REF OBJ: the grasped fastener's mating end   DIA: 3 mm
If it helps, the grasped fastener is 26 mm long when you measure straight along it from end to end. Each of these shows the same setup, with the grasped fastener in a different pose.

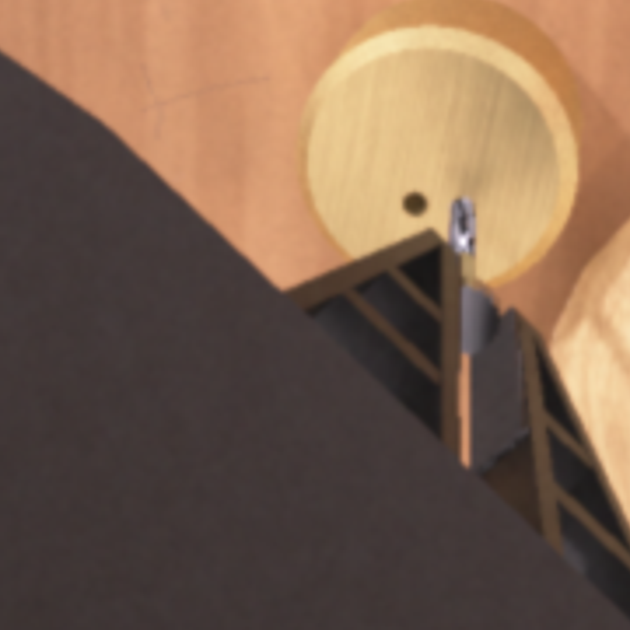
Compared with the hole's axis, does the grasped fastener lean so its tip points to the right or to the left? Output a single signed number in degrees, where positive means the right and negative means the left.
-7
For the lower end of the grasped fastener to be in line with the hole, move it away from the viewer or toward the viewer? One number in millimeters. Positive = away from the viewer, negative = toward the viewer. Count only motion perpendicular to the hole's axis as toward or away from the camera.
2.8
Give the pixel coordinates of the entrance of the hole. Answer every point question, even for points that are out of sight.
(415,204)
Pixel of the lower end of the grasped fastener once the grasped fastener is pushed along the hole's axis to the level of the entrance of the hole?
(465,198)
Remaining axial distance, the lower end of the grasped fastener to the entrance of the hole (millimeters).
2.9 mm

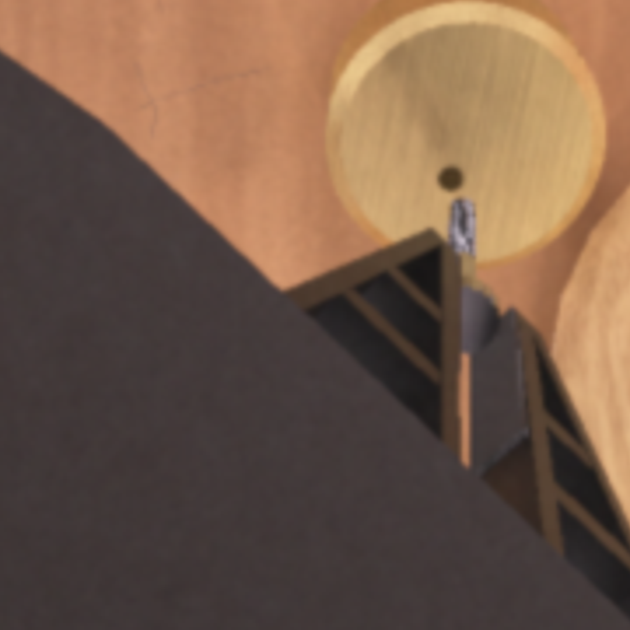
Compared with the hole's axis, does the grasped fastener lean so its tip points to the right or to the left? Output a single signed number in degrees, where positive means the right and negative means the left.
4
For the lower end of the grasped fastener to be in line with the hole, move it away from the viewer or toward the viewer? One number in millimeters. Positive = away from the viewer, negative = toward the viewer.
-1.6
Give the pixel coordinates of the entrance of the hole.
(450,179)
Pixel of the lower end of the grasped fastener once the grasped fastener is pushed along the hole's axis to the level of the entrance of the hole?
(459,190)
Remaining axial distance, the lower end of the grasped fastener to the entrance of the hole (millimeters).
5.7 mm

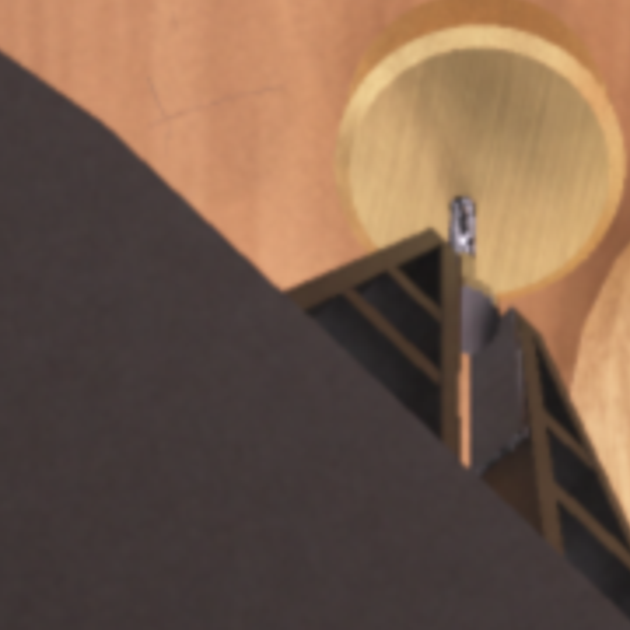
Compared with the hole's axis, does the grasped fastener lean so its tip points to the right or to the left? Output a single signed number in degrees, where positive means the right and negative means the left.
0
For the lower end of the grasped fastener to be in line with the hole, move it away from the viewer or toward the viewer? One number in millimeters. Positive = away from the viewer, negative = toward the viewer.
0.0
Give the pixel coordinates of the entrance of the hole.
(462,208)
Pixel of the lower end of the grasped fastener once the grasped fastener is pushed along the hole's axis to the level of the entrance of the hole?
(462,208)
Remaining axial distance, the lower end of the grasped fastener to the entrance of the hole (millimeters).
0.1 mm

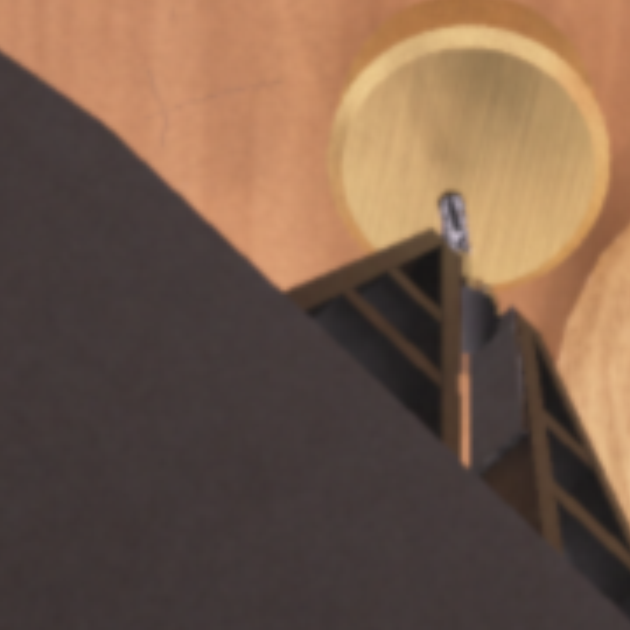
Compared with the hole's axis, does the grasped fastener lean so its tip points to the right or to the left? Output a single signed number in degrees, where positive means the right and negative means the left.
-3
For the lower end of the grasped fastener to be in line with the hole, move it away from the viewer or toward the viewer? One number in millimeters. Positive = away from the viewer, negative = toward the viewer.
1.4
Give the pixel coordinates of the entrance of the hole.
(451,203)
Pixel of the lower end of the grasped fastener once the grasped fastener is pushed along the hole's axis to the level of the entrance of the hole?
(452,191)
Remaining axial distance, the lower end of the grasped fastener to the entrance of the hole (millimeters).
4.4 mm

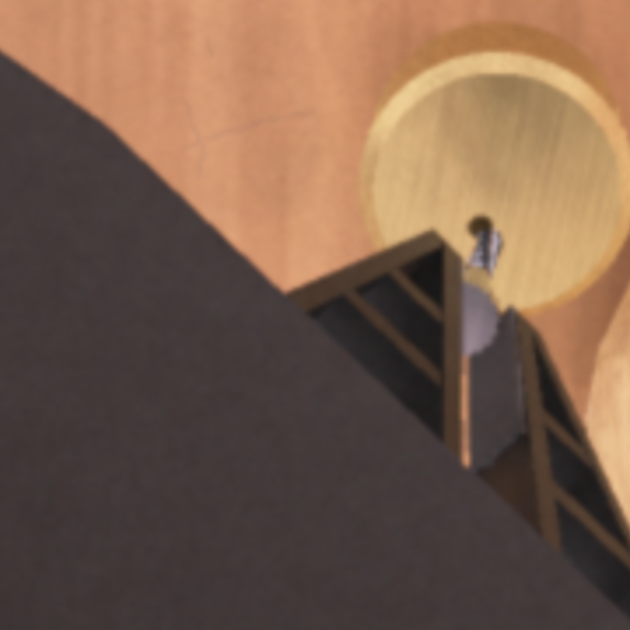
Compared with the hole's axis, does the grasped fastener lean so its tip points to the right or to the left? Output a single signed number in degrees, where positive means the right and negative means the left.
6
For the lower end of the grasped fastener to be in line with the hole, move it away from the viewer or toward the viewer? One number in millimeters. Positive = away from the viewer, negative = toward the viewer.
1.2
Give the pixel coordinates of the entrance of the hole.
(480,227)
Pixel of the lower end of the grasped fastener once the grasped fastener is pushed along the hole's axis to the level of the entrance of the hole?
(490,218)
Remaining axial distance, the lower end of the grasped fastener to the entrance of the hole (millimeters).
7.0 mm

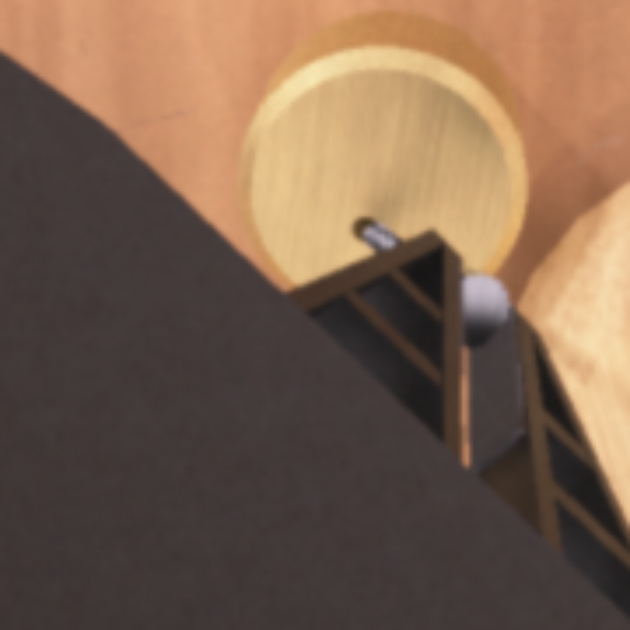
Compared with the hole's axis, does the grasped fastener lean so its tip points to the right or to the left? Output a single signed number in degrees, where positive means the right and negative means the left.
-23
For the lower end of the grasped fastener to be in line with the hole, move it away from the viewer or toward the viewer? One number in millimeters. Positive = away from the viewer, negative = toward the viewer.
0.6
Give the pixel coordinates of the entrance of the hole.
(365,229)
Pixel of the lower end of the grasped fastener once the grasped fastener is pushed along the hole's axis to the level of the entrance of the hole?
(376,226)
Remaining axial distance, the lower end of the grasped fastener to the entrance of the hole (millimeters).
2.4 mm

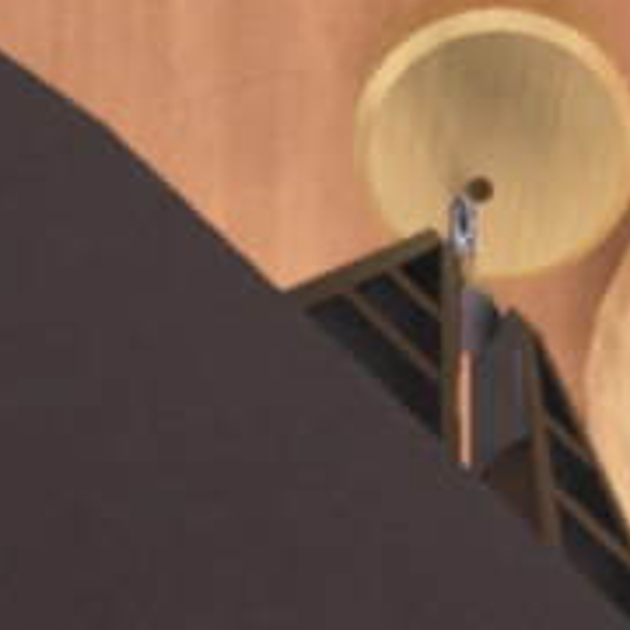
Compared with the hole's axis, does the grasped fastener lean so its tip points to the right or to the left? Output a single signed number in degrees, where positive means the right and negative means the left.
0
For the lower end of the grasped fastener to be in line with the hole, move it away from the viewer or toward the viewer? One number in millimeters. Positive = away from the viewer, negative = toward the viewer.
-1.4
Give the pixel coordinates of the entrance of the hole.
(480,190)
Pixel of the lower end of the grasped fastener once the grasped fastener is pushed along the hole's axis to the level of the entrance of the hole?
(462,202)
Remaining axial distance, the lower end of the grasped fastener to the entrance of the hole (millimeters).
1.8 mm

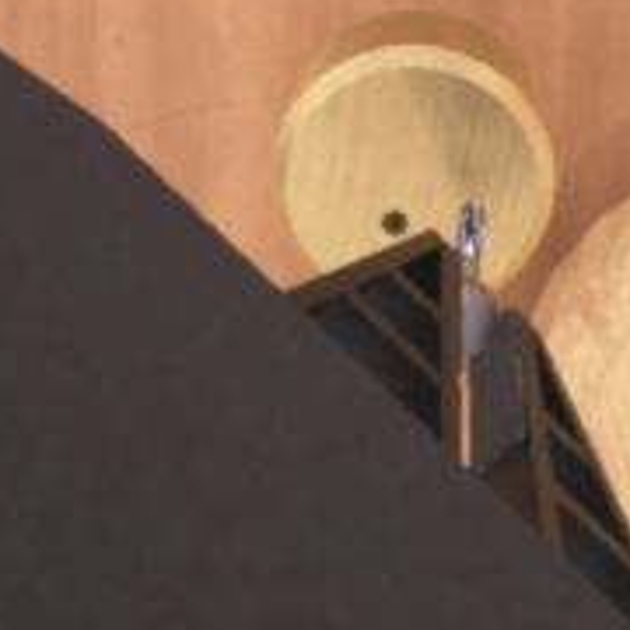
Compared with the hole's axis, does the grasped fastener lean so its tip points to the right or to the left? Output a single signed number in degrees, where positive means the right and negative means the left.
3
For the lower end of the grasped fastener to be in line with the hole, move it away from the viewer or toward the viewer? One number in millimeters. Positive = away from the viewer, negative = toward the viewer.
3.1
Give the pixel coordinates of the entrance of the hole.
(395,223)
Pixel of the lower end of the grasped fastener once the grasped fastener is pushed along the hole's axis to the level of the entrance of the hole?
(471,201)
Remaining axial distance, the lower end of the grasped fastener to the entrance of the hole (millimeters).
3.5 mm
